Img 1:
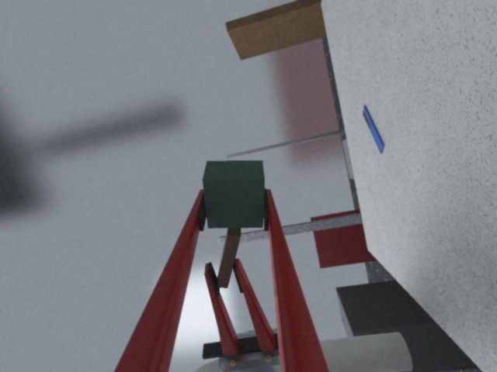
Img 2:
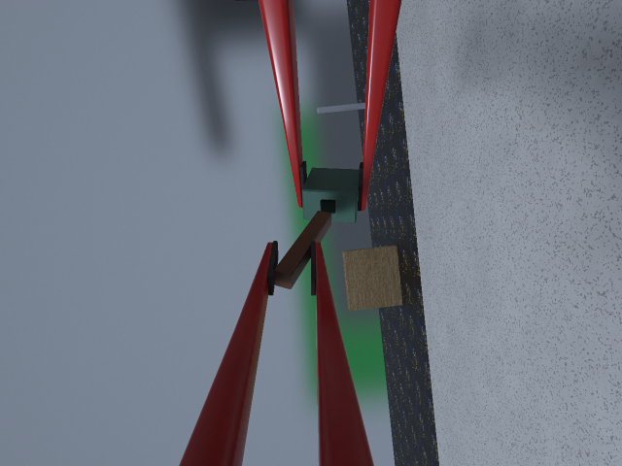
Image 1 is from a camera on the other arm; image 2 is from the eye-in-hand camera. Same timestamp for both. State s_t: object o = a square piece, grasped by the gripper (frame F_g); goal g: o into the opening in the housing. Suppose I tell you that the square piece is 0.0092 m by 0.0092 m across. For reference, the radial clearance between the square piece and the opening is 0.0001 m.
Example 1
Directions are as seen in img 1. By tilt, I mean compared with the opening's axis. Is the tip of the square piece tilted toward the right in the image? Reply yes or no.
yes
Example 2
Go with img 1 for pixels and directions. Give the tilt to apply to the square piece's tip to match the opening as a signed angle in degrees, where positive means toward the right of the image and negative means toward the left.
-11°
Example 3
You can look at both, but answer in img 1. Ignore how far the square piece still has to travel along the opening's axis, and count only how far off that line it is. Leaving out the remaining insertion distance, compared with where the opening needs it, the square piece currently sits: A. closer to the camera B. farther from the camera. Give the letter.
B
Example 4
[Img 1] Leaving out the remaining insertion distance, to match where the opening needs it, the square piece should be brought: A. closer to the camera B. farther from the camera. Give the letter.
A
